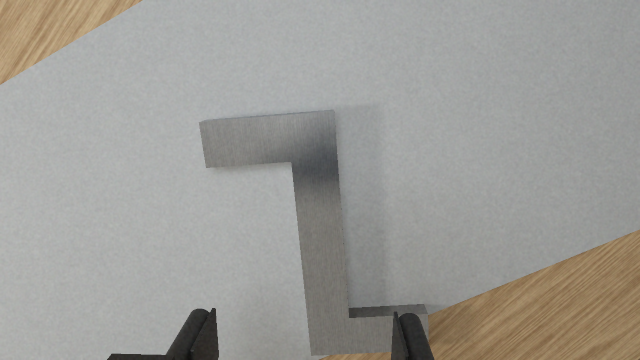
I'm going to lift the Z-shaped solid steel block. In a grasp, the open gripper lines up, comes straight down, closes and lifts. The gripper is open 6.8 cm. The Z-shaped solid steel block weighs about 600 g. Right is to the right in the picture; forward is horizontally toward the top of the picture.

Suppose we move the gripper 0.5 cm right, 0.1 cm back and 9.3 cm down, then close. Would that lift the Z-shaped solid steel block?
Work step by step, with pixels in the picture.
Open fingertips: [267, 238] and [377, 240]
Their height above the table: 0.5 cm
Way in: clear.
The fingers overlap it by 0.7 cm from their tips.
Width at the pads: 2.8 cm
Once gripped, the pads press on it about 5° from head-on.
Weight: about 600 g
Center of mass: [321, 240], 0.1 cm horizontally from the middle of where it's gripped
The pads can hold that.
Answer: Yes
